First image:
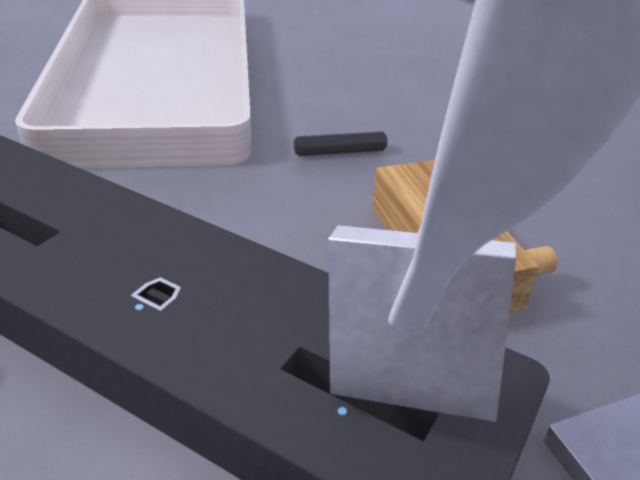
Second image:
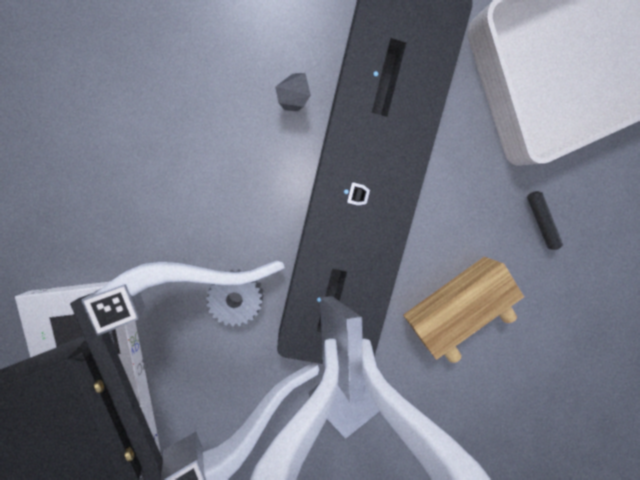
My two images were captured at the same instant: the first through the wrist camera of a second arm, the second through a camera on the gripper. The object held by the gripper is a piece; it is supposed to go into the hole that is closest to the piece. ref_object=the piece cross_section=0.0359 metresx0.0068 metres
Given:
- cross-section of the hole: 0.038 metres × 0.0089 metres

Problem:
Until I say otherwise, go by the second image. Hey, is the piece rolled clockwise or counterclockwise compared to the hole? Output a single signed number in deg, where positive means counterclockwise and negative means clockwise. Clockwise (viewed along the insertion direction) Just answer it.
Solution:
+14.7
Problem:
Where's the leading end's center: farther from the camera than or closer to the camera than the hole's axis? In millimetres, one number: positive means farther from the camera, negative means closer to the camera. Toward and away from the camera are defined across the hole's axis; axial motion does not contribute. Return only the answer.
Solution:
+11.6
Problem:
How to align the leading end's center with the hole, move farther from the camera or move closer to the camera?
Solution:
closer
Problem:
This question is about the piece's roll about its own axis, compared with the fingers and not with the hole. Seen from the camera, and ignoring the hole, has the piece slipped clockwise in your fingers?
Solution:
No
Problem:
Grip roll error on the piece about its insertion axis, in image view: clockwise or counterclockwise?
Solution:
counterclockwise
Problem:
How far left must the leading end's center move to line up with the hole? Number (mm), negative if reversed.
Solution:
-6.8
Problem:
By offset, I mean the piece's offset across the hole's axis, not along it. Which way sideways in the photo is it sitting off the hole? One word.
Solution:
left
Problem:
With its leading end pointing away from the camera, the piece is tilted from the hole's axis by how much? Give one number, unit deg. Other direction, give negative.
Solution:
+3.5
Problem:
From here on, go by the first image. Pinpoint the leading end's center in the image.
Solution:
[412, 398]
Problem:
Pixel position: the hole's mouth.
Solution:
[357, 390]
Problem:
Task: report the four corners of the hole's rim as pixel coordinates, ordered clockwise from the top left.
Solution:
[299, 346], [439, 413], [423, 441], [279, 369]
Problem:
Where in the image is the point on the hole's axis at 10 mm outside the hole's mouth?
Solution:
[360, 362]
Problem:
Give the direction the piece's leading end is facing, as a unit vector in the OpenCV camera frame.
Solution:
[0.02, 0.91, 0.42]
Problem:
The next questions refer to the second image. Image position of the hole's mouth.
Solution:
[331, 301]
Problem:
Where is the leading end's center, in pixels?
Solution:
[327, 329]
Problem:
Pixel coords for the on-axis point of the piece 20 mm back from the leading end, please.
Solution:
[340, 343]
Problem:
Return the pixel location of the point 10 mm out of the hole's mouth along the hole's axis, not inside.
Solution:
[334, 309]
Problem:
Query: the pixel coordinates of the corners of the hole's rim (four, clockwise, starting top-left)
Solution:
[332, 268], [347, 271], [331, 334], [316, 331]
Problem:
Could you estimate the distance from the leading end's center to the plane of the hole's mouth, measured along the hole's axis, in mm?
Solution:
6.6
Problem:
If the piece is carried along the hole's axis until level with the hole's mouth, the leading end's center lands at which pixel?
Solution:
[325, 323]
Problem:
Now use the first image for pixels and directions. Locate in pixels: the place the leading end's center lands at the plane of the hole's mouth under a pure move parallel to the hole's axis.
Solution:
[409, 416]
